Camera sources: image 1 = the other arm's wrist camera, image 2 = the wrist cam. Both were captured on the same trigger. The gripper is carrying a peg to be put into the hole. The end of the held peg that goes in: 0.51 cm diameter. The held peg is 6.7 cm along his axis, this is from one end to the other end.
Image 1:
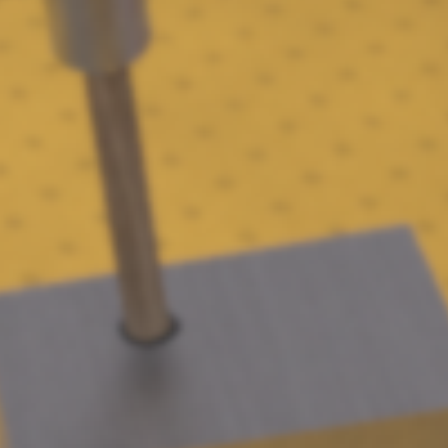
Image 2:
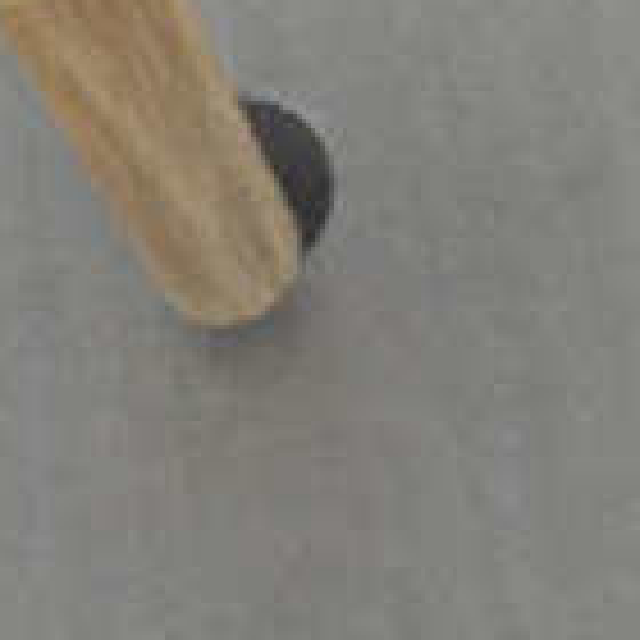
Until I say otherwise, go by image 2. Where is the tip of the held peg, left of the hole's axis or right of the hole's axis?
left

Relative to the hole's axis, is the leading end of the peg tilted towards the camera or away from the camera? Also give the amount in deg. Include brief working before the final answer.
If it were straight, the peg would be seen about 17° from end-on
It's seen about 18° from end-on
Its tail end leans 18 - 17 = 1° away from the camera, so its leading end points towards the camera
Answer: 1° towards

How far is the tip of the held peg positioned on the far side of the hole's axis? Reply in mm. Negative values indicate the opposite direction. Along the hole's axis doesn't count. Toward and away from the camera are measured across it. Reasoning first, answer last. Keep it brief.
Image 2: leading end at (228, 258), hole at (237, 186)
Image 1: leading end at (148, 329), hole at (148, 325)
Let g be the gap along the axis, d the offset away from image 2's camera, and s the offset to the right in image 2
s ≈ -1.0 mm
In image 2 it looks -2.3 mm out along the axis: 0.3 g + 0.95 d + 0.01 s = -2.3
In image 1 it looks -0.5 mm out along the axis: 0.75 g + 0.64 d + 0.18 s = -0.5
Solving: g = 2.2 mm, d = -3.1 mm
Answer: -3.1

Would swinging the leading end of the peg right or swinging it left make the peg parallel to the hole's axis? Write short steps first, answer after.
Leading end at (228, 258)
20 mm back along its center line: (128, 73)
If it were straight, that would be at (172, 74)
The difference has a component of 42.4 px left
At about 33.7 px/mm, that's 42.4 / 33.7 = 1.3 mm
Its tail end leans asin(1.3 / 20) = 4° that way, so its leading end points right
Answer: left
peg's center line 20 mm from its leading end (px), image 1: (126, 194)
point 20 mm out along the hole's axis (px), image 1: (139, 191)
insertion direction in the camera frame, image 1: [0.18, 0.76, 0.62]
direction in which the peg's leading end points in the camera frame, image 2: [0.01, 0.42, 0.91]
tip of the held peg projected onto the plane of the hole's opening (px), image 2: (234, 276)
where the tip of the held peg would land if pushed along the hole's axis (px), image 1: (149, 344)
